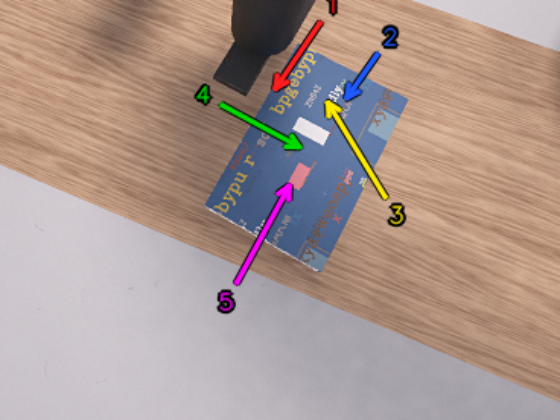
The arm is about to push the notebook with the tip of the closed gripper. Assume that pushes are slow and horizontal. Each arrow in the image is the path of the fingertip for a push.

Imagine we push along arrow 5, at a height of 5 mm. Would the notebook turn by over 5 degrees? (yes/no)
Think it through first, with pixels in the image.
The push goes from (236, 282) to (289, 185).
In the image, it goes mostly up.
The center of mass is at (307, 152).
The push's line passes through the center of mass.
Pushing up, through the center of mass, slides it with almost no turn.
Answer: no
